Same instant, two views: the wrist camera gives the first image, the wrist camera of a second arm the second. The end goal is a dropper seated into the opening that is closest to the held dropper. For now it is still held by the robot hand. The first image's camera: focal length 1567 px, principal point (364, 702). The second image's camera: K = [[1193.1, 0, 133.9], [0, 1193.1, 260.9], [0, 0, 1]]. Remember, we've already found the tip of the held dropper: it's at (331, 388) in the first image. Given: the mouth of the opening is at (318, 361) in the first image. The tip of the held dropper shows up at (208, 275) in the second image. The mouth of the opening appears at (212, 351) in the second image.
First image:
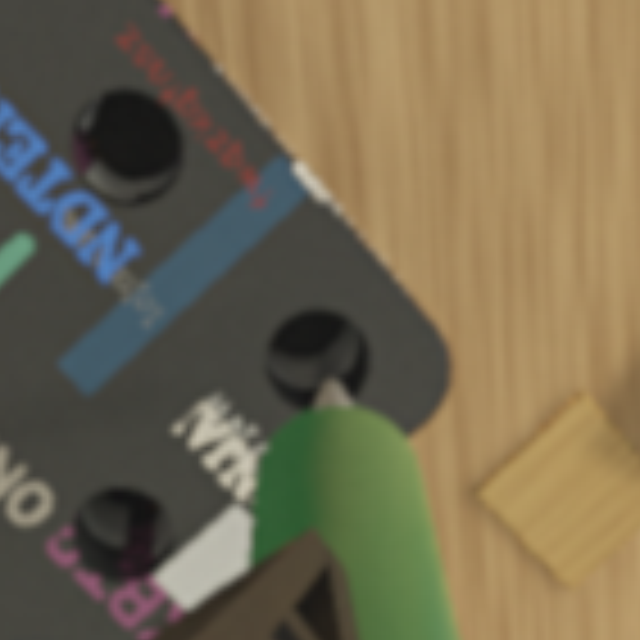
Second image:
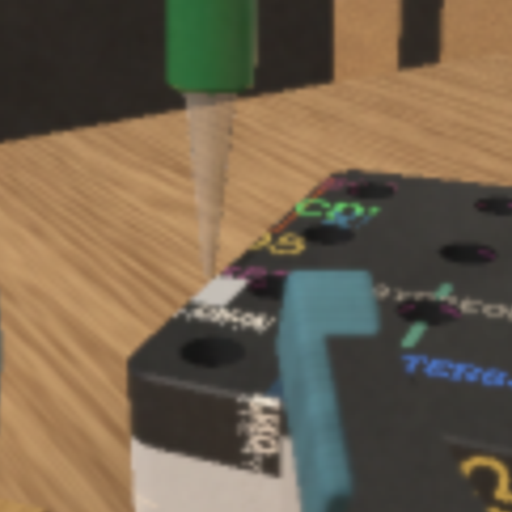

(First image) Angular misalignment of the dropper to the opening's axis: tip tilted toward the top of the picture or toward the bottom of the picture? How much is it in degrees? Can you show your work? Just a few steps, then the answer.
Tip at (331, 388)
50 mm back along its center line: (341, 524)
If it were straight, that would be at (373, 503)
The difference has a component of 20.3 px toward the bottom of the picture
At about 10.61 px/mm, that's 20.3 / 10.61 = 1.9 mm
Its back end leans asin(1.9 / 50) = 2° that way, so its tip points toward the top of the picture
Final answer: 2 degrees up
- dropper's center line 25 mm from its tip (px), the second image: (210, 153)
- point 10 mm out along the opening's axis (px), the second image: (211, 307)
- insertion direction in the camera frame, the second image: [0.05, 0.92, 0.38]
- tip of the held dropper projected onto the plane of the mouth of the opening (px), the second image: (210, 352)
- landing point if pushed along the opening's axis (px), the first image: (321, 361)
